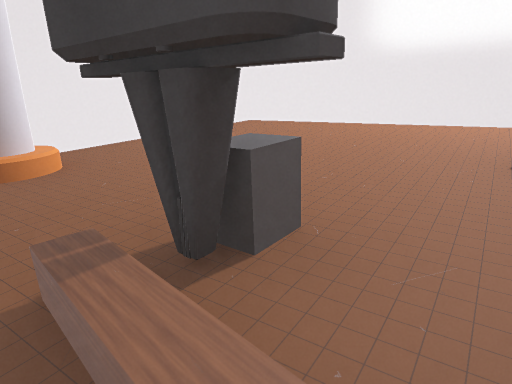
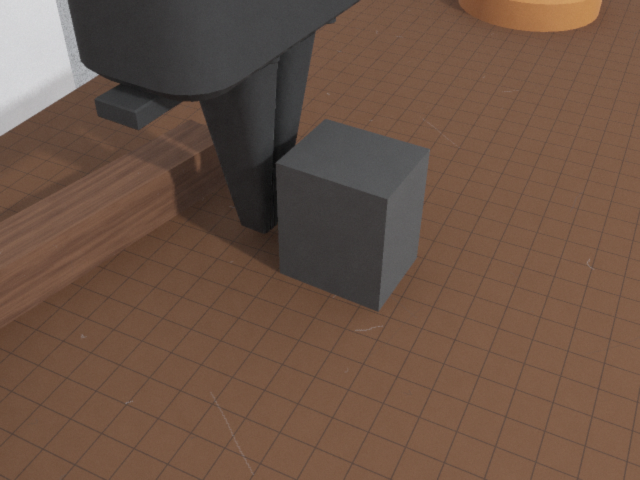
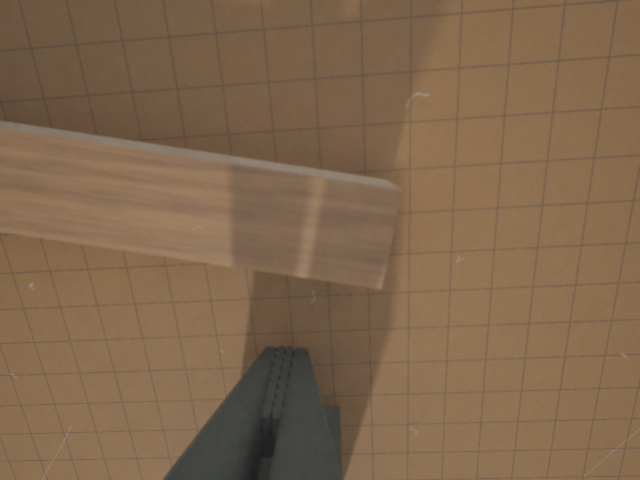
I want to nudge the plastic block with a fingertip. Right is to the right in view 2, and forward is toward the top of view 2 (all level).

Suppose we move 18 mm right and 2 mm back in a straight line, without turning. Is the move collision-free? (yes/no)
no
